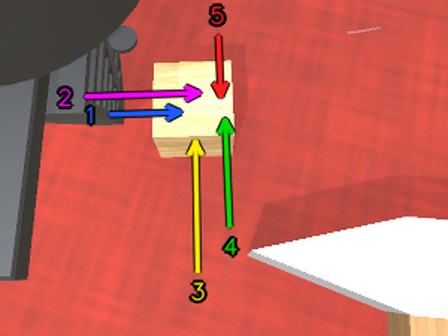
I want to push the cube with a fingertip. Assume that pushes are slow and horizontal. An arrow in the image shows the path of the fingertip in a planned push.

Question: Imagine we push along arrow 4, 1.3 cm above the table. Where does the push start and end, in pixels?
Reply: From (229, 225) to (225, 120)

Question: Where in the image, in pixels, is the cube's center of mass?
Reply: (194, 111)

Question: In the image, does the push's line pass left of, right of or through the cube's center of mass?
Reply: Right of it

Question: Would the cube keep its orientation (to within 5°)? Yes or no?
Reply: No
